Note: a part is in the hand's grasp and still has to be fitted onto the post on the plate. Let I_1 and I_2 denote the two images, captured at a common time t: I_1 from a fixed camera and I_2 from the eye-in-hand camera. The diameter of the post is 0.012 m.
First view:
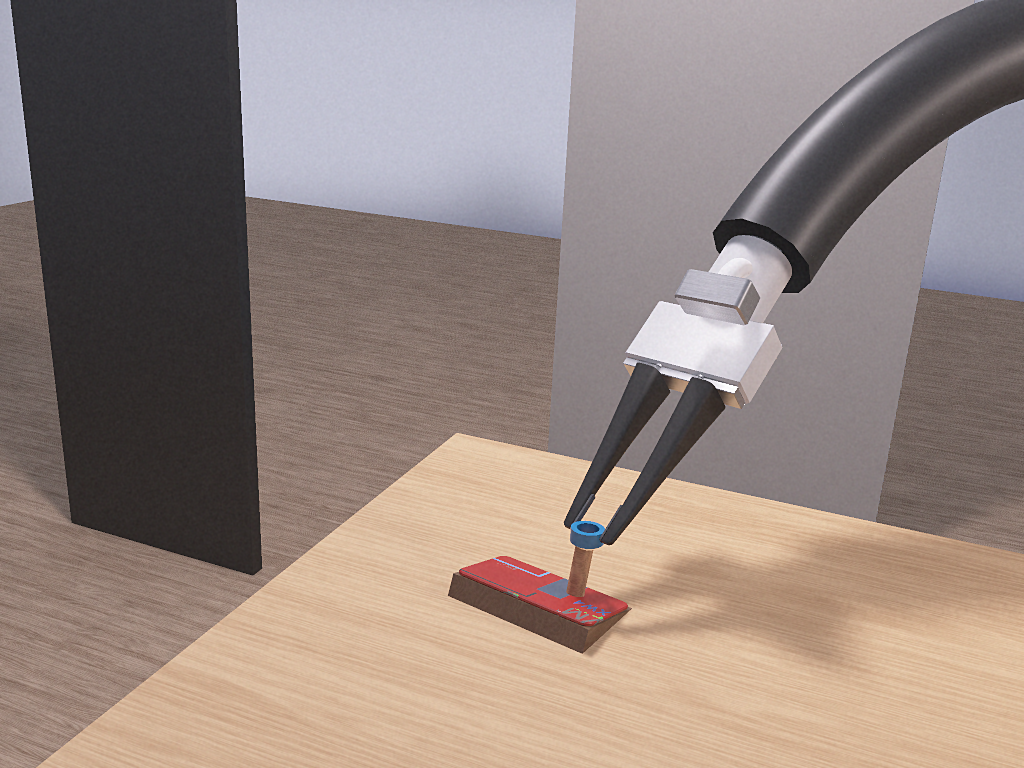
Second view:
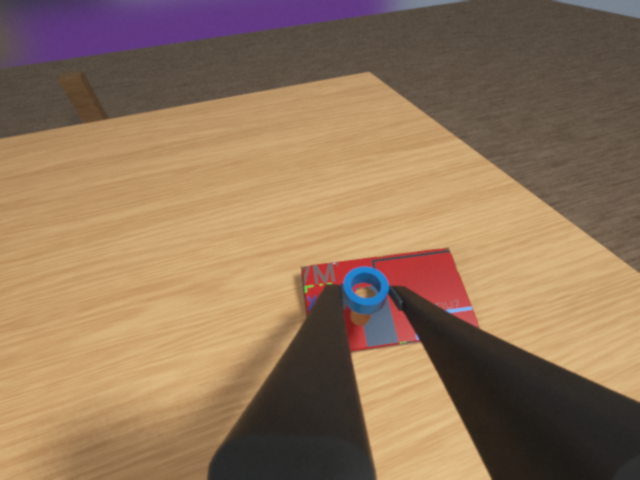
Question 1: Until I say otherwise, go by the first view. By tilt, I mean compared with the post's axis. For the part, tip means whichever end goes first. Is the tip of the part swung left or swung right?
It's swung right.

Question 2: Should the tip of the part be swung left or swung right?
It should be swung left.

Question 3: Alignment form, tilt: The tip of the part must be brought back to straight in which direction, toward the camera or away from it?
The tip must be brought back 9.0° toward the camera.

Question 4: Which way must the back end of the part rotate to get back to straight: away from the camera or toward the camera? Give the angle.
Away from the camera, 9.0°

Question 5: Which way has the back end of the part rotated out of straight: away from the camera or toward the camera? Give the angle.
Toward the camera, 9.0°
